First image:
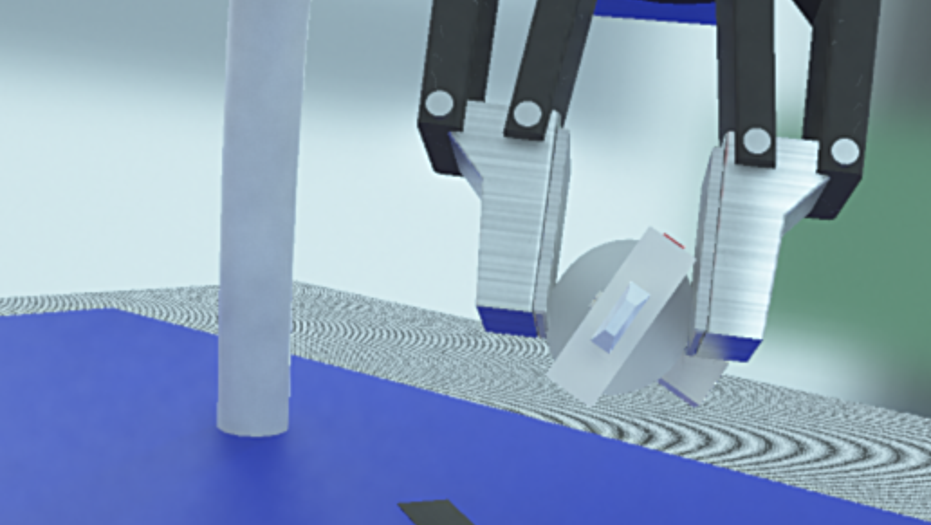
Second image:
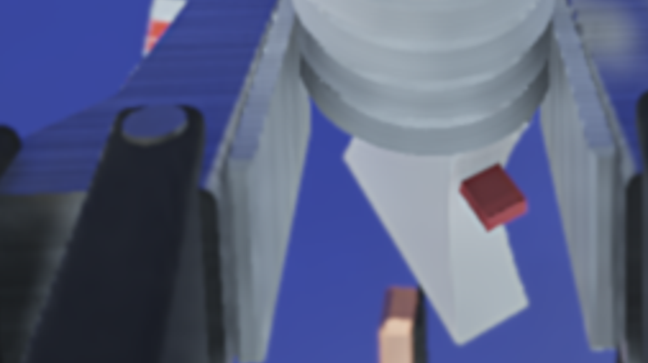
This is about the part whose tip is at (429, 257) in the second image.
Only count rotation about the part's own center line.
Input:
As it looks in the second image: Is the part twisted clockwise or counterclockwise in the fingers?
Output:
Counterclockwise
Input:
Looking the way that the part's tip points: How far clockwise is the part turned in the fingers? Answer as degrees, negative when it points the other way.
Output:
-28
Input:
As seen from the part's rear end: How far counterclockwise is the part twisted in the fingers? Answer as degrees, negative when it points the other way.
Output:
28
